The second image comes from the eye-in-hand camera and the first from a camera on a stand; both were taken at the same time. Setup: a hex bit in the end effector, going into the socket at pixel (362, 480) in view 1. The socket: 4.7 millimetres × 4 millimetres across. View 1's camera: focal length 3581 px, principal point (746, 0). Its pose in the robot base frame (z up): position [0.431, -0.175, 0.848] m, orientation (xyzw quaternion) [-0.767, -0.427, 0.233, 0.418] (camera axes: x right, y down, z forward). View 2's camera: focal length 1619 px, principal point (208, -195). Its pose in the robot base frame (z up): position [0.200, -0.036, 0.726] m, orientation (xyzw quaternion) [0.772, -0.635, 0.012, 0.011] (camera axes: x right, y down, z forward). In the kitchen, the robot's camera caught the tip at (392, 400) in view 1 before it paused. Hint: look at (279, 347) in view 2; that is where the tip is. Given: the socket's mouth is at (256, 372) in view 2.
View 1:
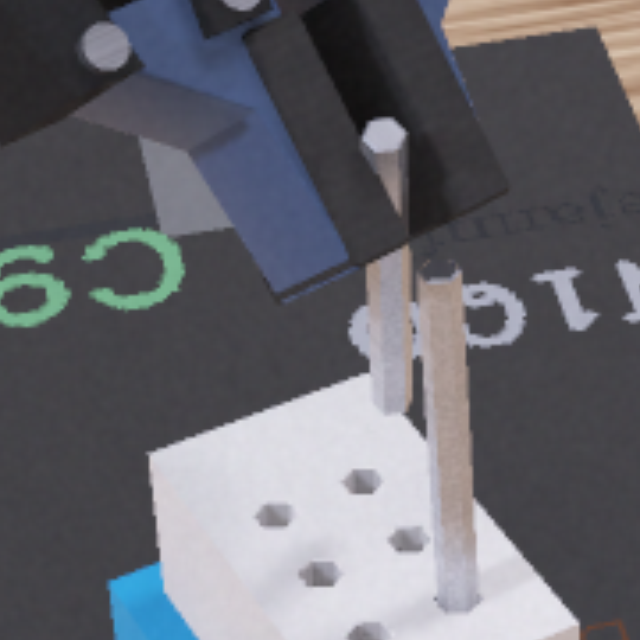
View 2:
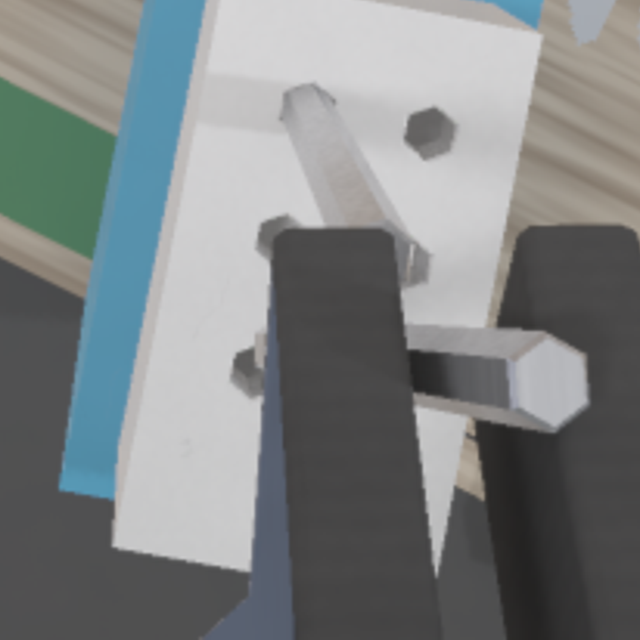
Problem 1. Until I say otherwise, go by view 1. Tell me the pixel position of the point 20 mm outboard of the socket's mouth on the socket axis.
(351, 335)
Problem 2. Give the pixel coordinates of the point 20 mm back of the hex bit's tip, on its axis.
(389, 296)
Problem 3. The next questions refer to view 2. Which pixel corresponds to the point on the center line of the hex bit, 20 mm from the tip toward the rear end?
(362, 358)
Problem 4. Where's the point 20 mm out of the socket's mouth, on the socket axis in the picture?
(273, 472)
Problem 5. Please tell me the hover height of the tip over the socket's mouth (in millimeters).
16
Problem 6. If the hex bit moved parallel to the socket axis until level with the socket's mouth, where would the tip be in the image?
(264, 281)
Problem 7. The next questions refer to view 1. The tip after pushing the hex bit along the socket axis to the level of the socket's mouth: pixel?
(400, 516)
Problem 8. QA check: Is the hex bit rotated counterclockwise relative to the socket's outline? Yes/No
Yes
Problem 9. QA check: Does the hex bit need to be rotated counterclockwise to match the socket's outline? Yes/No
No
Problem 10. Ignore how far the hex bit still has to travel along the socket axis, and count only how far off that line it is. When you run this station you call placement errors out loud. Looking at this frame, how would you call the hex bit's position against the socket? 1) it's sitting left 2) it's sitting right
2
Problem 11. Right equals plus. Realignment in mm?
-4 mm
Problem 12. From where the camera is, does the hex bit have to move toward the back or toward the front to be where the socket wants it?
back
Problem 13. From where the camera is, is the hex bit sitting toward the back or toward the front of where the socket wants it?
front
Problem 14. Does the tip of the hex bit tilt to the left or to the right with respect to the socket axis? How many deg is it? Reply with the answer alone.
1° left
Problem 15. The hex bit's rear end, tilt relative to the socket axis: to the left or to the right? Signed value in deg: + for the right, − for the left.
1
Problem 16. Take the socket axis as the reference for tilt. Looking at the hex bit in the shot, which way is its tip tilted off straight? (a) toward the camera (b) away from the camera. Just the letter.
b
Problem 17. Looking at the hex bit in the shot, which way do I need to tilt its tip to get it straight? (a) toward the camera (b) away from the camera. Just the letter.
a
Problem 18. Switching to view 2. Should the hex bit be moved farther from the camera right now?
Yes
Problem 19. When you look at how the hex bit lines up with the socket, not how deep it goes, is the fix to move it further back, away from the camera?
Yes
